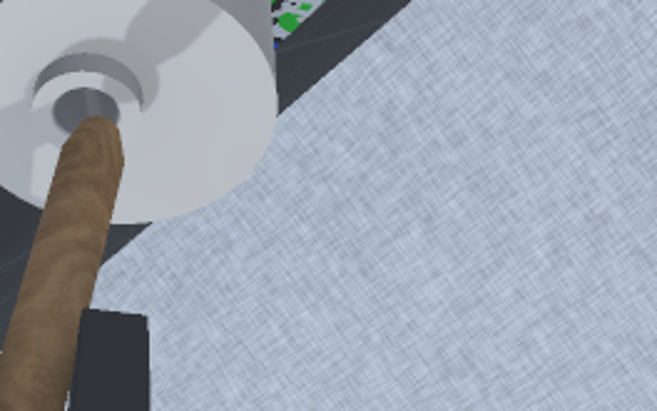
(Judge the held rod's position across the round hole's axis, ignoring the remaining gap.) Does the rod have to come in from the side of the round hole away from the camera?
No
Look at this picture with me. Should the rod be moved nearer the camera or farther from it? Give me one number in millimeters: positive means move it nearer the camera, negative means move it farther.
-1.6 mm
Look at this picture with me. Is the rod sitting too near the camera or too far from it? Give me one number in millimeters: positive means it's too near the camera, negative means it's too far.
+1.6 mm
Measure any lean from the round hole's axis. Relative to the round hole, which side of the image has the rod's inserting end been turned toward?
Right
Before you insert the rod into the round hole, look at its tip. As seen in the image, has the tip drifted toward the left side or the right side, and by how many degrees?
The right side, 6 degrees
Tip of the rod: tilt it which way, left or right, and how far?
6° to the left
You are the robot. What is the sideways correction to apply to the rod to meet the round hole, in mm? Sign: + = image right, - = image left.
-1.9 mm
